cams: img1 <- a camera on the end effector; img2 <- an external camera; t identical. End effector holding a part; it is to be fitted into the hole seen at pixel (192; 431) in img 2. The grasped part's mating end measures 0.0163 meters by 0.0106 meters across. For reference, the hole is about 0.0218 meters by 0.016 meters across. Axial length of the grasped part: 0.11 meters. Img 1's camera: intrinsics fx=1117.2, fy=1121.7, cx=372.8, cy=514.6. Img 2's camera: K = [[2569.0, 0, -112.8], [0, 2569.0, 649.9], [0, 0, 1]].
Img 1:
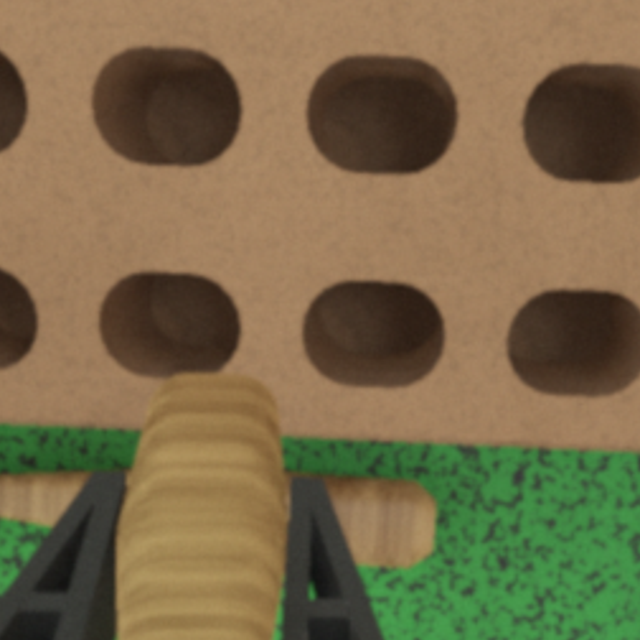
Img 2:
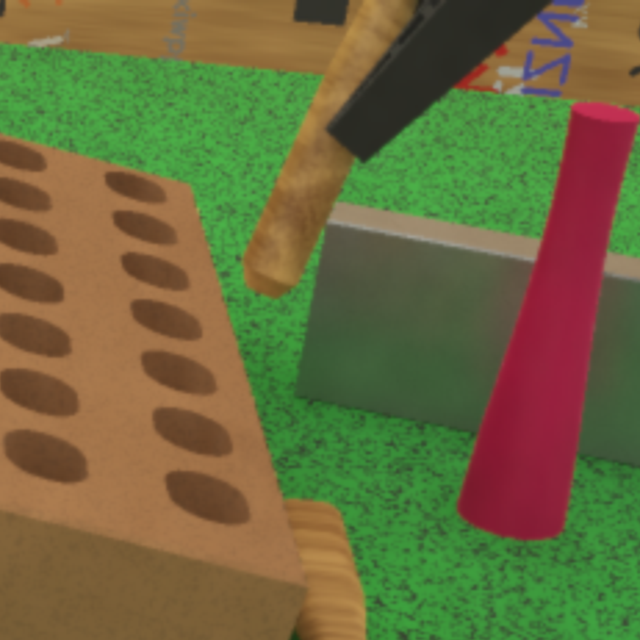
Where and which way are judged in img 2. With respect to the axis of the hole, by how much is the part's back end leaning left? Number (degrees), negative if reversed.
-4.9
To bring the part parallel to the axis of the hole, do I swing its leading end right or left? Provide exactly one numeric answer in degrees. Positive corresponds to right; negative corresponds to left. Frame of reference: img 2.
4.9
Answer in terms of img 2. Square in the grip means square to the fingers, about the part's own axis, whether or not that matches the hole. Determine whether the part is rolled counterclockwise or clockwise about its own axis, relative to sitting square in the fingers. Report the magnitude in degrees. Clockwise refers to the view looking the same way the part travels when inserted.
clockwise, 0.3°
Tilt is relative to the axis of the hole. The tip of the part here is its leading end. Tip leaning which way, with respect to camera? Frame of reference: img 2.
Toward the camera.
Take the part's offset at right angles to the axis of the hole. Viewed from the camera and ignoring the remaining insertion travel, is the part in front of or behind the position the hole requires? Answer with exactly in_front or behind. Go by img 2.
behind
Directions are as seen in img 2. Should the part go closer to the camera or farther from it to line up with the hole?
Closer
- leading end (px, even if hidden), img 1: (214, 404)
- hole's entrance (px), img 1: (169, 326)
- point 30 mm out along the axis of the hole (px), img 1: (120, 356)
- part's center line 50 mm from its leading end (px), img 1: (200, 580)
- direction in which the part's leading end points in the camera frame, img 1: [-0.10, -0.40, 0.91]
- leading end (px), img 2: (260, 290)
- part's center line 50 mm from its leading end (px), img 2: (371, 47)
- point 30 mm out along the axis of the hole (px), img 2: (241, 290)
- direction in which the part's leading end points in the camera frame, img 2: [-0.37, 0.88, 0.31]
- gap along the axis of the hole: 27.4 mm
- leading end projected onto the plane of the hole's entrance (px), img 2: (216, 416)
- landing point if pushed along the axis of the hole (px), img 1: (245, 369)
